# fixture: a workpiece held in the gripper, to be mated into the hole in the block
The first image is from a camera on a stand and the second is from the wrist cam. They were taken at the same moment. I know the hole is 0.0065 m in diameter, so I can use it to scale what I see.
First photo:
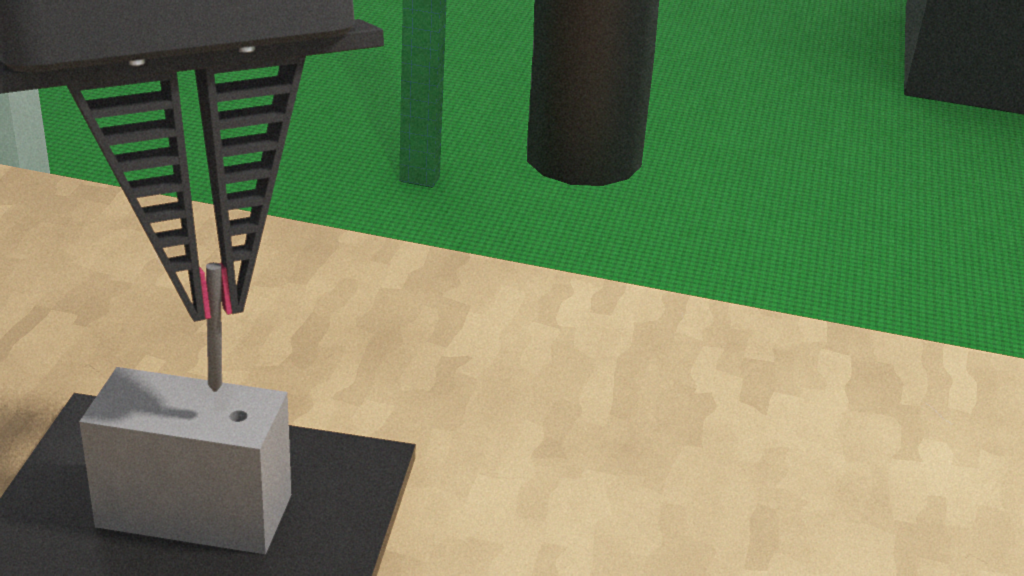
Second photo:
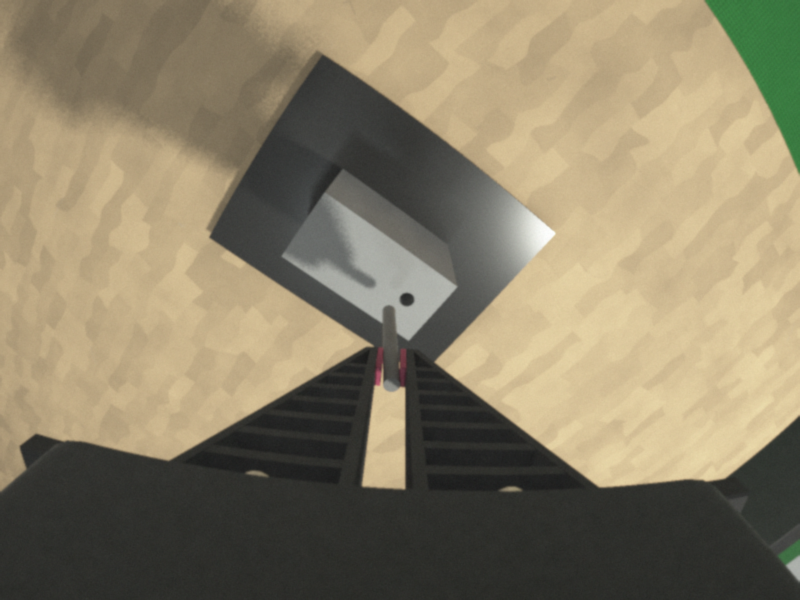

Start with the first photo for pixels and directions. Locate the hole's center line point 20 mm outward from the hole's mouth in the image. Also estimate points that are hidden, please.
(235, 372)
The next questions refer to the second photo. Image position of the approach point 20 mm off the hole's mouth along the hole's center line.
(406, 323)
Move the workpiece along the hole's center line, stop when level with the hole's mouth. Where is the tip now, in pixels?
(389, 294)
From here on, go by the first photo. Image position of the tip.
(215, 390)
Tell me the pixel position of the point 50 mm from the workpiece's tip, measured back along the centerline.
(213, 269)
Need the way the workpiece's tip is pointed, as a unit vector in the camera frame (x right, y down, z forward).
[-0.10, 0.85, 0.51]
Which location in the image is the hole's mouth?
(238, 416)
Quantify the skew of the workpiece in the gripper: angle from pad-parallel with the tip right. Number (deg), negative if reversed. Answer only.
-3
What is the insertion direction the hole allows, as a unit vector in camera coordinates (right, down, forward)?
[-0.07, 0.83, 0.55]
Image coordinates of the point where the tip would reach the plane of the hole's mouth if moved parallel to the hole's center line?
(217, 417)
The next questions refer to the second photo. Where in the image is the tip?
(388, 307)
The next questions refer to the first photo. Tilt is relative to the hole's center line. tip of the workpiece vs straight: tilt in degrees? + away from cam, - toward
-2°
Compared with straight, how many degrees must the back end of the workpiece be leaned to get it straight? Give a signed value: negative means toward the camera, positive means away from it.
-2°
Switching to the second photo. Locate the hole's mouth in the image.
(406, 299)
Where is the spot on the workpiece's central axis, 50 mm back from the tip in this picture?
(391, 382)
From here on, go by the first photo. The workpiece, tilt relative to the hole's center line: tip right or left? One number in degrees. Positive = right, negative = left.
-3
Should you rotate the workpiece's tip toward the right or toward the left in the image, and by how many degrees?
Toward the right, 3°
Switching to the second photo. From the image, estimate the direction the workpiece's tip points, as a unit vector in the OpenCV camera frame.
[-0.02, -0.44, 0.90]
